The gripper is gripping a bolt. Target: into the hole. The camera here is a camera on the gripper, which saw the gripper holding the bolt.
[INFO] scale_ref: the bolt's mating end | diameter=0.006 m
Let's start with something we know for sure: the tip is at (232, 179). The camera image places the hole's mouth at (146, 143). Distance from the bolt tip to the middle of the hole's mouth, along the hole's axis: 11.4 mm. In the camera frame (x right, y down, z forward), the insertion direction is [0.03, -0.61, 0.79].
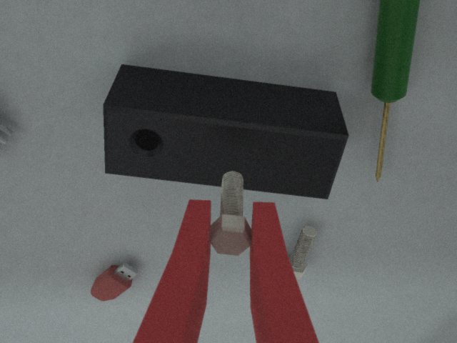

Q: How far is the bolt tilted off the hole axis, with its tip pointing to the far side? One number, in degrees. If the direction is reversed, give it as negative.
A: -1
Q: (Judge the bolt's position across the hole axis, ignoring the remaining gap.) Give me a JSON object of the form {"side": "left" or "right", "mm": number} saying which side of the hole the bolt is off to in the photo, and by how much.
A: {"side": "right", "mm": 25.8}
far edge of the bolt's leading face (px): (230, 186)
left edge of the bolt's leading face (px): (222, 177)
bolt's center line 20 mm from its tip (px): (230, 230)
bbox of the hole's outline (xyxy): [134, 133, 158, 153]
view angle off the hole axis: 36°
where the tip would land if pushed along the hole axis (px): (233, 155)
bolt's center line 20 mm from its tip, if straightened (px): (230, 229)
